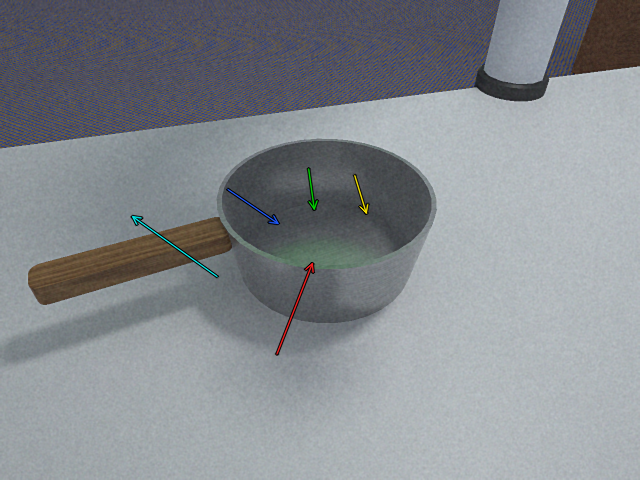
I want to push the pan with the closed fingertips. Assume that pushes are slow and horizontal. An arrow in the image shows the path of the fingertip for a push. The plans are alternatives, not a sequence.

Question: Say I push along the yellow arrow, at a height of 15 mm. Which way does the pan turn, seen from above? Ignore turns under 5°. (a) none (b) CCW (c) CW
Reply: c

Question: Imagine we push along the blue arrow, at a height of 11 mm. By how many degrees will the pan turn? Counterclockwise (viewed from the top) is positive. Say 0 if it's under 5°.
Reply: 0

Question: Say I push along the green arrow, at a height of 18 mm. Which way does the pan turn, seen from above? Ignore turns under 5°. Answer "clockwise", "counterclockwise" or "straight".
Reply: straight
